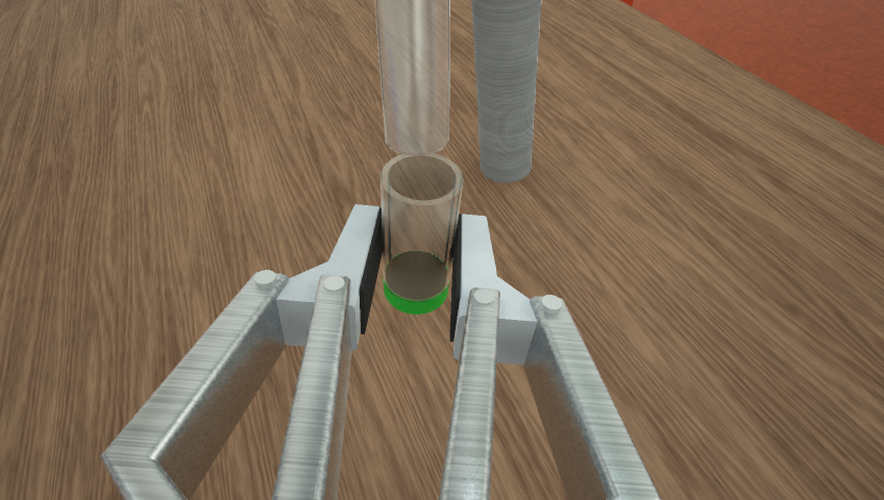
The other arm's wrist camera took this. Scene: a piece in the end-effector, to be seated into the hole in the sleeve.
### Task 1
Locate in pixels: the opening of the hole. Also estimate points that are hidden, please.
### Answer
(422, 177)

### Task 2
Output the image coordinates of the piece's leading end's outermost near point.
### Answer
(416, 155)

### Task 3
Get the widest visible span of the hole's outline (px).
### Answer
69 px

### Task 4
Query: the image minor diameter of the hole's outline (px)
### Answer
44 px

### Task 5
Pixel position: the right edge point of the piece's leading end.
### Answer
(446, 143)

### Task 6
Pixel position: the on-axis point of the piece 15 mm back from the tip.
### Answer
(415, 78)

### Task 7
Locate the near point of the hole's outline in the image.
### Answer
(421, 200)

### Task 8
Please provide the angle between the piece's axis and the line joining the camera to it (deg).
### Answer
67°

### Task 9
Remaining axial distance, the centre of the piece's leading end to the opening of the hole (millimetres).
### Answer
10.8 mm

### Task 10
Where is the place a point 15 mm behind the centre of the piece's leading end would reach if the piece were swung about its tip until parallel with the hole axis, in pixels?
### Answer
(420, 85)

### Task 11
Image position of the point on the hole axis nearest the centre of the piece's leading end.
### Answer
(424, 141)

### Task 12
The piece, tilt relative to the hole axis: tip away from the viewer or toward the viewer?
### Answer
toward

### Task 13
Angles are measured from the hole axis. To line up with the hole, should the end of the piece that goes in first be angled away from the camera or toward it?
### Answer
away

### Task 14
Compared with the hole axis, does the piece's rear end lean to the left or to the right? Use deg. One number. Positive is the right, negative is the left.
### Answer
-4

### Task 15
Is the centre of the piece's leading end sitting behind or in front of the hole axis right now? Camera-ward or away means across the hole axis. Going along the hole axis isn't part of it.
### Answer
in front

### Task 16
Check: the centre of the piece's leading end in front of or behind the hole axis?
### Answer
in front

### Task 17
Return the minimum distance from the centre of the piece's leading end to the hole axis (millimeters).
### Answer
1.8 mm
